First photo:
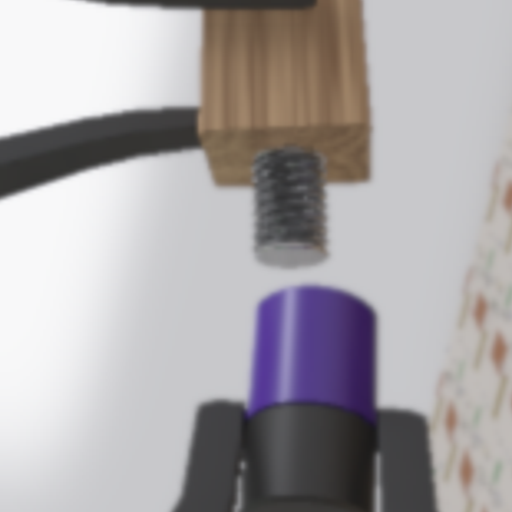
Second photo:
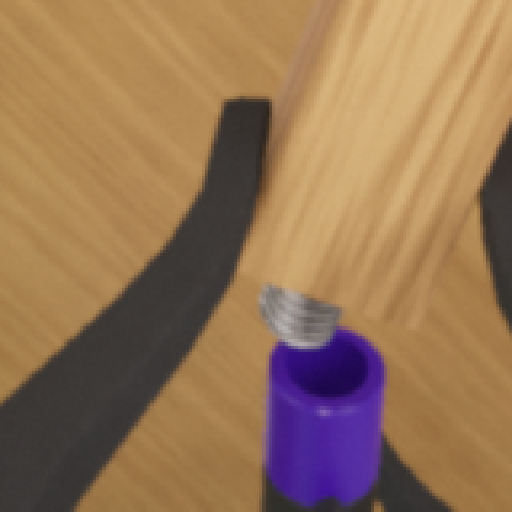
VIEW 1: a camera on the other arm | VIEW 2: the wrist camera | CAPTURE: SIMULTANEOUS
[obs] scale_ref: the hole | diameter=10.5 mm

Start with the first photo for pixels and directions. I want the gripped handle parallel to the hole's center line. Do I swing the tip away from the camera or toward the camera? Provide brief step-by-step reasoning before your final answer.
Tip at (291, 258)
30 mm back along its center line: (285, 45)
If it were straight, that would be at (303, 76)
The difference has a component of 36.7 px toward the camera
At about 4.69 px/mm, that's 36.7 / 4.69 = 7.8 mm
Its tail end leans asin(7.8 / 30) = 15° that way, so its tip points away from the camera
Answer: toward
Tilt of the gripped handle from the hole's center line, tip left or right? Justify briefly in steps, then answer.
Tip at (291, 258)
30 mm back along its center line: (285, 45)
If it were straight, that would be at (303, 76)
The difference has a component of 18.4 px left
At about 7.2 px/mm, that's 18.4 / 7.2 = 2.6 mm
Its tail end leans asin(2.6 / 30) = 5° that way, so its tip points right
Answer: right
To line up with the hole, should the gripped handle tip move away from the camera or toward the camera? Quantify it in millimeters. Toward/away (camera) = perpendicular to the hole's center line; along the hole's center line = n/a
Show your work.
The first photo: tip at (291, 258), hole at (316, 315)
The second photo: tip at (296, 315), hole at (327, 365)
Let g be the gap along the axis, d the offset away from the first photo's camera, and s the offset to the right in the first photo
s ≈ -3.4 mm
In the first photo it looks 6.8 mm out along the axis: 0.87 g - 0.49 d - 0.01 s = 6.8
In the second photo it looks -4.0 mm across the axis (right is positive): -1.0 d - 0.06 s = -4.0
Solving: g = 10.1 mm, d = 4.2 mm
Answer: 4.2 mm toward
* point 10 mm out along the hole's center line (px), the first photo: (319, 244)
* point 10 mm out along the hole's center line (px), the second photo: (331, 299)
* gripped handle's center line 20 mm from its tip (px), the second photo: (349, 190)
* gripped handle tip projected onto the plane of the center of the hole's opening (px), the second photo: (292, 384)
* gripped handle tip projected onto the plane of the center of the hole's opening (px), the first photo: (287, 330)
